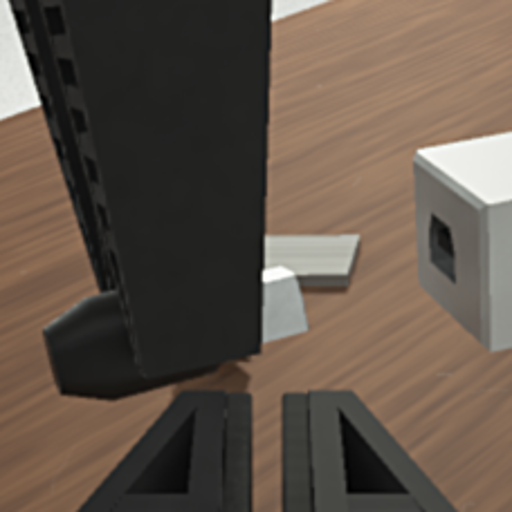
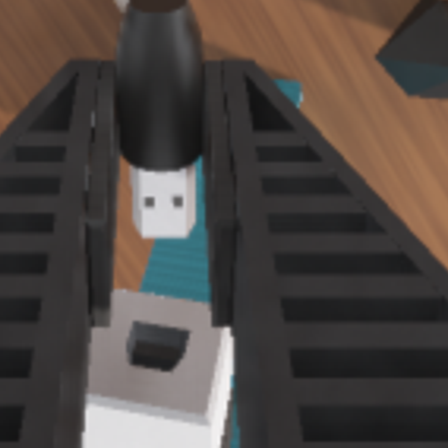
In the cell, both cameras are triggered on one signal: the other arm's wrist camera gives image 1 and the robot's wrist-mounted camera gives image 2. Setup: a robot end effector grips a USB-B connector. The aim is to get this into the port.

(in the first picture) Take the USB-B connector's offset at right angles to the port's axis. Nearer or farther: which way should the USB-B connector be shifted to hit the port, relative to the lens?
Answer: Nearer
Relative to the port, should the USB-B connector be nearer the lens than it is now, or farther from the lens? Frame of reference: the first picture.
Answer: Nearer
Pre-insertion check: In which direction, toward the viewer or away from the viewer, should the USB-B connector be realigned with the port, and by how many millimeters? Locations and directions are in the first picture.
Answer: Toward the viewer, 1.8 mm
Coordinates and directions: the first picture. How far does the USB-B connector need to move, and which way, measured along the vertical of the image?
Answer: 2.5 mm toward the top
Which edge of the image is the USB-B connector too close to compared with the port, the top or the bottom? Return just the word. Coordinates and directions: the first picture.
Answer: bottom
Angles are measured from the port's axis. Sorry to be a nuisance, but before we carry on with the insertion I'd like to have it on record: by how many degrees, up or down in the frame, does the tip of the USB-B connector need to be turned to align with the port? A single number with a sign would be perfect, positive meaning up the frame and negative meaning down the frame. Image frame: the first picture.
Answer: -3°
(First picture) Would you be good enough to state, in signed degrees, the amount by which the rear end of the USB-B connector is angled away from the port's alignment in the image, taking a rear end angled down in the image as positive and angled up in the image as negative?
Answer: +3°
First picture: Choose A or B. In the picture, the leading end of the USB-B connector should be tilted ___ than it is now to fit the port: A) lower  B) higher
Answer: A
